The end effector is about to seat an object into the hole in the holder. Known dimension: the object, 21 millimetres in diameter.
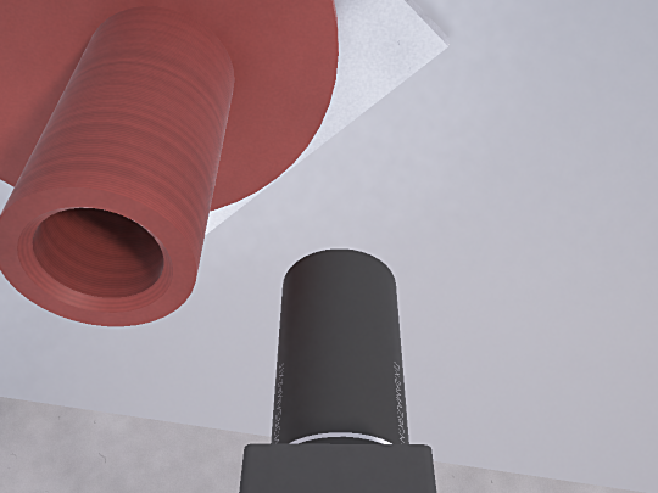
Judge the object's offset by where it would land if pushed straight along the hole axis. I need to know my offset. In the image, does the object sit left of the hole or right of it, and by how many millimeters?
Right of it, 44 mm
